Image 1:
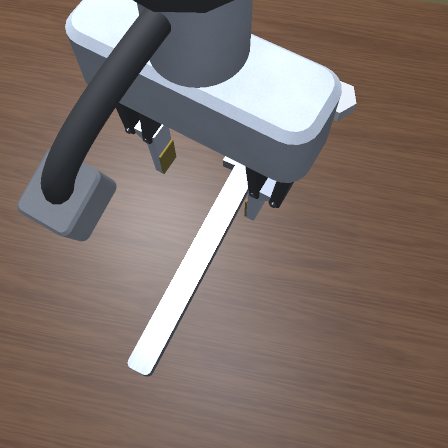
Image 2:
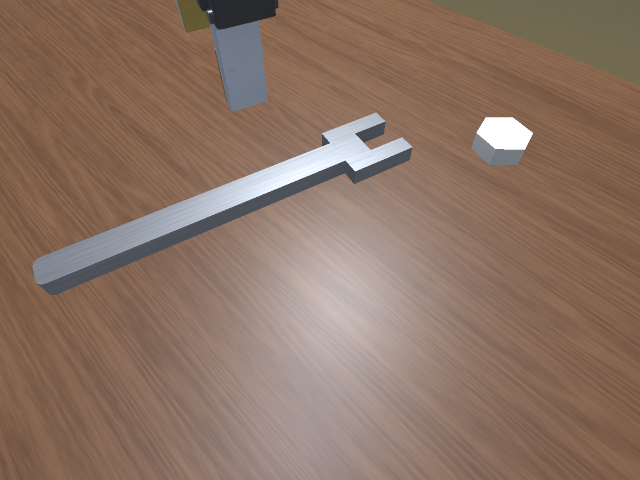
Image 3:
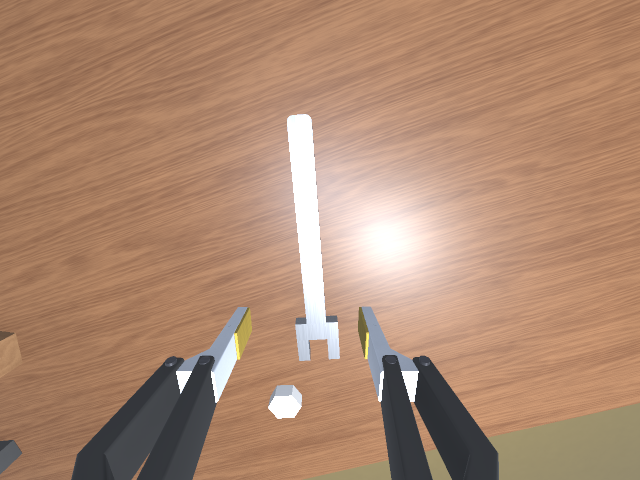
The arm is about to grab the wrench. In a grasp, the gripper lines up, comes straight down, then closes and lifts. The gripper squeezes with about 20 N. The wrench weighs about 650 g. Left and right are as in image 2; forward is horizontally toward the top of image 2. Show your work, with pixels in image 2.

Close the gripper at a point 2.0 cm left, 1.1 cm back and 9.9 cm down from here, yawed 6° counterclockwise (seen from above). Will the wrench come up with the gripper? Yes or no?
Open fingertips: [200, 173] and [240, 239]
Their height above the table: 0.8 cm
Way in: clear.
The fingers overlap it by 0.4 cm from their tips.
Width at the pads: 2.1 cm
Once gripped, the pads press on it head-on.
Weight: about 650 g
Center of mass: [254, 192], 2.6 cm horizontally from the middle of where it's gripped
The pads can hold that.
Answer: Yes
